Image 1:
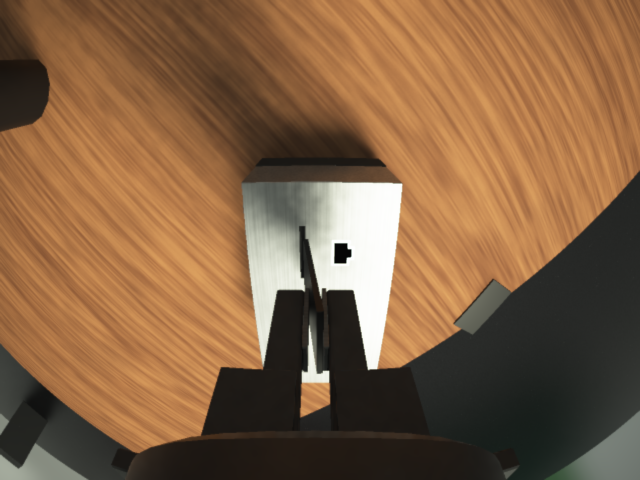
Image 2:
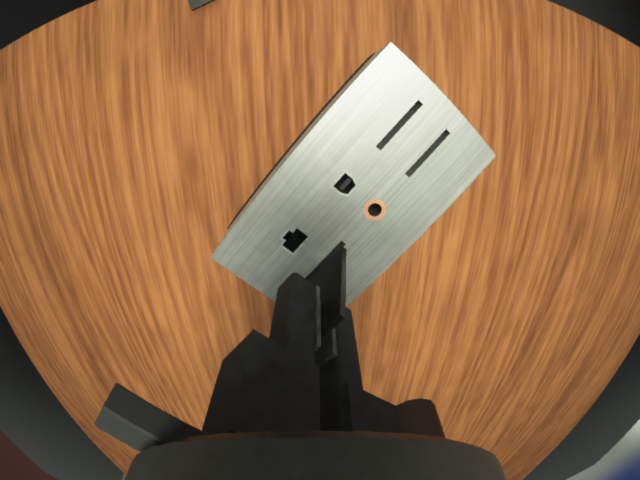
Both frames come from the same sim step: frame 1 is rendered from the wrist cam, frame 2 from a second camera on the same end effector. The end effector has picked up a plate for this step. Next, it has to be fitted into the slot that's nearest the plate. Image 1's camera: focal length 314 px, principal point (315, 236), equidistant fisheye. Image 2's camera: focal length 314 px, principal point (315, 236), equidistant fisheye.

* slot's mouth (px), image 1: (302, 253)
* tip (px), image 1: (306, 266)
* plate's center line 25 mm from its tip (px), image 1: (311, 296)
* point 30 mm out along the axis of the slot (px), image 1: (299, 286)
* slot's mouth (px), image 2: (324, 262)
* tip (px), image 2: (324, 267)
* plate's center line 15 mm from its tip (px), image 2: (321, 283)
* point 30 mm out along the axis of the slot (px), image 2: (326, 296)
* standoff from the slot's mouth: 10.1 mm
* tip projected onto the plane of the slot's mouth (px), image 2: (323, 257)
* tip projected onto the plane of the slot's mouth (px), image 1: (306, 256)
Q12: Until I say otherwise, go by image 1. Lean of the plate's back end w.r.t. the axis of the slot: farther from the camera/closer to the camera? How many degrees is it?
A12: 1° closer
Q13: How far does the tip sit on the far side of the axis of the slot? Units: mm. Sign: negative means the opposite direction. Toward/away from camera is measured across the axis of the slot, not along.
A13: 1.7
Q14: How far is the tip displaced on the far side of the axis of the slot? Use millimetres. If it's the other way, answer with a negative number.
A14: 1.7
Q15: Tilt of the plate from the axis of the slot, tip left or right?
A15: left
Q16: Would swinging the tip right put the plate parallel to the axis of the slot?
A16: yes
